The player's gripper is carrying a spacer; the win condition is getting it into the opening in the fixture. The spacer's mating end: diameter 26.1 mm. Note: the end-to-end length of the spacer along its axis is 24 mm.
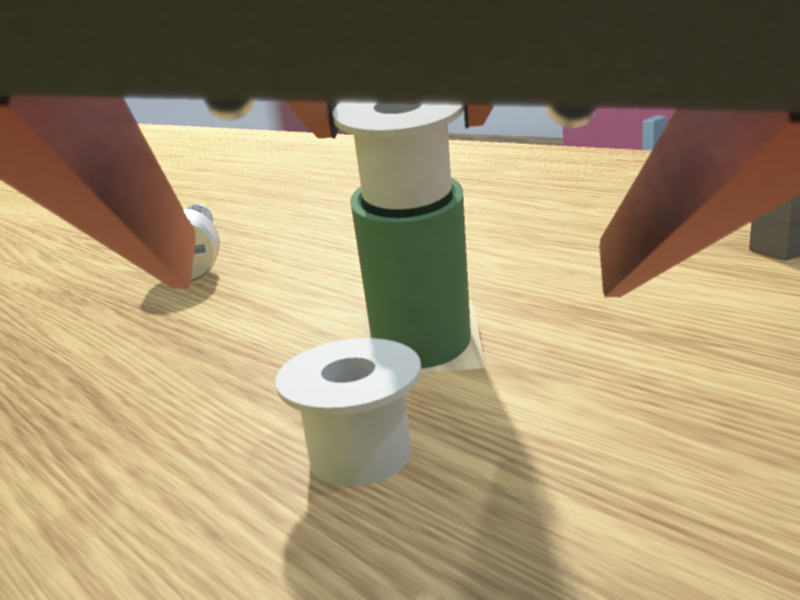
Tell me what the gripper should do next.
It's lined up and straight, so slide it straight in.
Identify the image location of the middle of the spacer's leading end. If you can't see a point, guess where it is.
(406, 188)
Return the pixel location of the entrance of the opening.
(406, 194)
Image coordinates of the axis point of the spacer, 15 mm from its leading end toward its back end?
(401, 138)
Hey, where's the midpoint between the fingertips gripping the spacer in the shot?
(400, 128)
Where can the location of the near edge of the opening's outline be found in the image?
(408, 216)
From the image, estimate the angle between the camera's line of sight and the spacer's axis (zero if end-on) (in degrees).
65
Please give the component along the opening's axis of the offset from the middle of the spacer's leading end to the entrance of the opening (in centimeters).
0.20
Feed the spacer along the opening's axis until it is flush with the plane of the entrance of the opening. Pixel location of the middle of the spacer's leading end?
(407, 194)
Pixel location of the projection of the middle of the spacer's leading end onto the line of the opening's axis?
(405, 188)
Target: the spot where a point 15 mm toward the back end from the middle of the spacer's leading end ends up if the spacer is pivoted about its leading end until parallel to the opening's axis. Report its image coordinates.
(401, 138)
